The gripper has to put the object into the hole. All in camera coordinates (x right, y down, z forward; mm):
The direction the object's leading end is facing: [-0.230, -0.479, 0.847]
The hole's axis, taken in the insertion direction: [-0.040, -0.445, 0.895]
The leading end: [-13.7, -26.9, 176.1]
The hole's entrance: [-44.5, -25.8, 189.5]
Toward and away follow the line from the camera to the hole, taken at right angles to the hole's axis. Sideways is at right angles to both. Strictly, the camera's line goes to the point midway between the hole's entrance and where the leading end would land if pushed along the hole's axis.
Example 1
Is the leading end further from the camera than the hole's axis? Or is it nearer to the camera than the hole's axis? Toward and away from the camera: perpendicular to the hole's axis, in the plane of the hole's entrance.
nearer

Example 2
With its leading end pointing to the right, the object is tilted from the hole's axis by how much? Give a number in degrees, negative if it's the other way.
-11

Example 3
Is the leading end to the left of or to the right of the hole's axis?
right
